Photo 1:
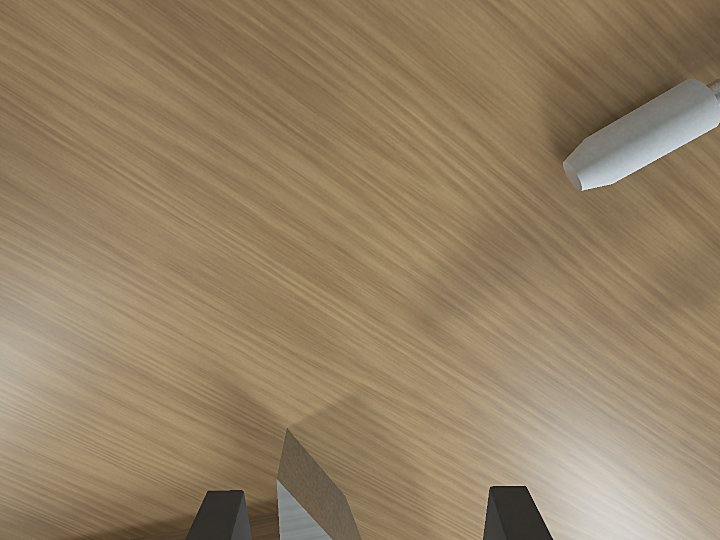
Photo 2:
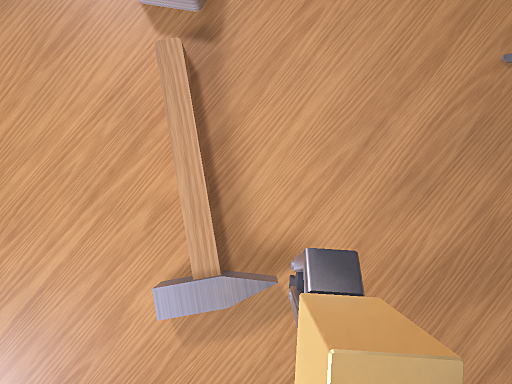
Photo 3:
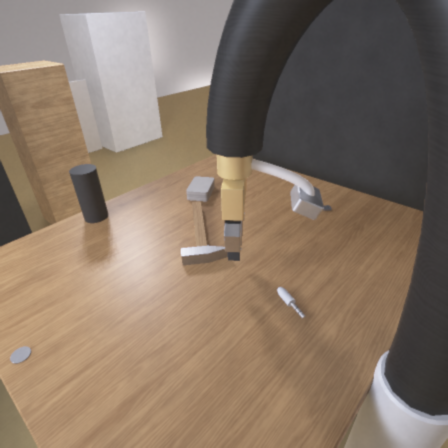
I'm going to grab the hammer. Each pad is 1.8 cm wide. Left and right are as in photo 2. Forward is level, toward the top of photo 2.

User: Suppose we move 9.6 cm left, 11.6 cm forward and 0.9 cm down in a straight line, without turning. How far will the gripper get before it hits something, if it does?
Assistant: All the way
